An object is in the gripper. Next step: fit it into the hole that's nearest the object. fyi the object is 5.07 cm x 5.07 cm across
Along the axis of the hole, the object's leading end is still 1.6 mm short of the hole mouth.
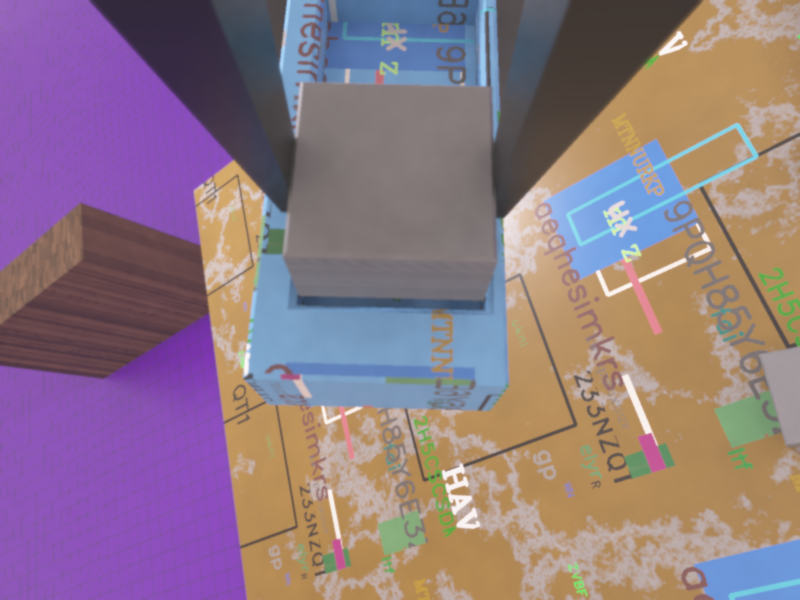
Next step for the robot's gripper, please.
It's lined up and straight, so slide it straight in.
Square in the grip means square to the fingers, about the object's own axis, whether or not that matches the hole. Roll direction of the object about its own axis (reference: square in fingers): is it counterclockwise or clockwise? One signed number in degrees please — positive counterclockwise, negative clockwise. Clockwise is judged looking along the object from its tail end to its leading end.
0
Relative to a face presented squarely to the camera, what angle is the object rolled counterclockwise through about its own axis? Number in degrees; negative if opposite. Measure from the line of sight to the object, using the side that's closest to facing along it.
-3
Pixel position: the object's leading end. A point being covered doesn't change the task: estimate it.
[394, 217]
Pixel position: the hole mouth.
[394, 220]
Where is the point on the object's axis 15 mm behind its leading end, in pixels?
[393, 191]
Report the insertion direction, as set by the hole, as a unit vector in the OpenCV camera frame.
[-0.01, 0.35, 0.94]
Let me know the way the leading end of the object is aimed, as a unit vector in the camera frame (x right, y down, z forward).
[0.00, 0.35, 0.94]
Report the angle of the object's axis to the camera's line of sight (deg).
28
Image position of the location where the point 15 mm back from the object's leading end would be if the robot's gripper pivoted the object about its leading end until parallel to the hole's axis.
[393, 191]
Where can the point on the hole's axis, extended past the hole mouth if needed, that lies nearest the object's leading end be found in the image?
[394, 217]
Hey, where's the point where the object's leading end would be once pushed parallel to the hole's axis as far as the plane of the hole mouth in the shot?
[394, 220]
